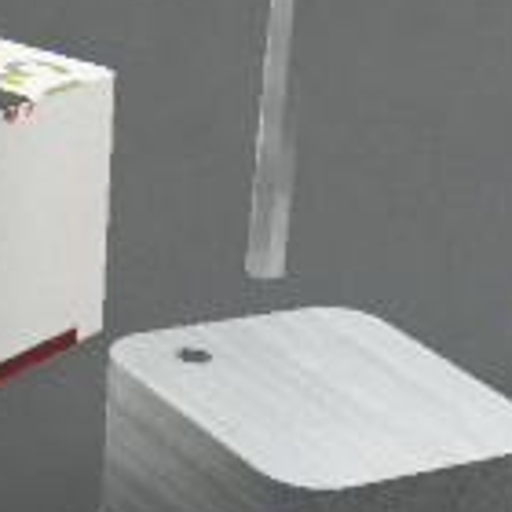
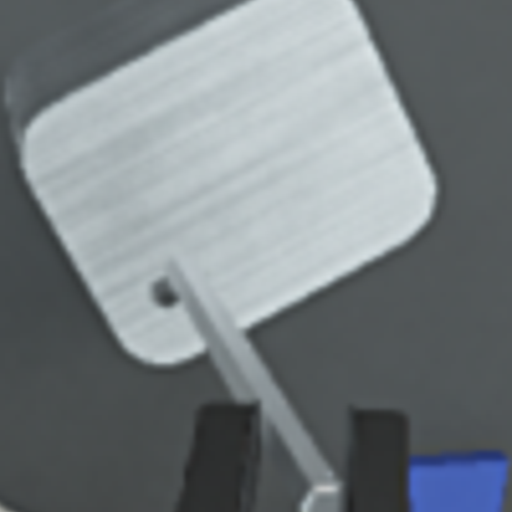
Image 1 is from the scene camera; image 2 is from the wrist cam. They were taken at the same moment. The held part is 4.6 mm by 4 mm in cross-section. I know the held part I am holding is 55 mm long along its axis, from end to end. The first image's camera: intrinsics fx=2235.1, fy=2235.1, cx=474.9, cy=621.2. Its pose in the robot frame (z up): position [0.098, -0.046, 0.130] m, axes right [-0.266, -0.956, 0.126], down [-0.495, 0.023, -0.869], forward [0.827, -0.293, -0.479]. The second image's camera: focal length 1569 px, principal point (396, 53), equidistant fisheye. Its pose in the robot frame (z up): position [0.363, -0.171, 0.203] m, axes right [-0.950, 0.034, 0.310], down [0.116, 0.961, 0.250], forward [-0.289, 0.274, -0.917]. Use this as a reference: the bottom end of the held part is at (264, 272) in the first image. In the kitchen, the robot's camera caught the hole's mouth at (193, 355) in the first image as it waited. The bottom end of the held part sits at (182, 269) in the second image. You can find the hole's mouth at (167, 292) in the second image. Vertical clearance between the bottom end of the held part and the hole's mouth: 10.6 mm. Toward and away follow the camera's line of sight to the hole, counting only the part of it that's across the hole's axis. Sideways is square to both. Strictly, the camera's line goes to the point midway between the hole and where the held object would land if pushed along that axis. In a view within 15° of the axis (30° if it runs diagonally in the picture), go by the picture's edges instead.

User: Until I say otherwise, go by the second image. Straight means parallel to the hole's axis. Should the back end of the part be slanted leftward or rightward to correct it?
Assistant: It should be slanted leftward.
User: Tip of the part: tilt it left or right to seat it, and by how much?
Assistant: Right by 2°
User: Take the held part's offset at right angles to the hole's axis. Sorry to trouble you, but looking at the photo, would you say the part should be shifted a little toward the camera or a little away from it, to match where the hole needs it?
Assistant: away
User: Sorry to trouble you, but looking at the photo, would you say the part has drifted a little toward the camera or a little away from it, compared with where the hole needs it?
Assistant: toward
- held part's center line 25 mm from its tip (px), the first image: (285, 59)
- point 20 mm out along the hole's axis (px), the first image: (205, 190)
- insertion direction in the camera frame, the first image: [-0.13, 0.87, 0.48]
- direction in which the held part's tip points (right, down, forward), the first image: [-0.14, 0.85, 0.51]
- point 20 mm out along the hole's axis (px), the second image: (199, 361)
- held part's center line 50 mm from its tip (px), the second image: (309, 479)
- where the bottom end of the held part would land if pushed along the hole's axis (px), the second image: (166, 236)
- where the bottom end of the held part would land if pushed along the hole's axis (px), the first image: (257, 357)
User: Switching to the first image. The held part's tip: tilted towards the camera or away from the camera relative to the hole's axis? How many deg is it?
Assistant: away, 2 deg
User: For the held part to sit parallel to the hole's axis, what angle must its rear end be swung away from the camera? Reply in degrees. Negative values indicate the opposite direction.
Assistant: 2
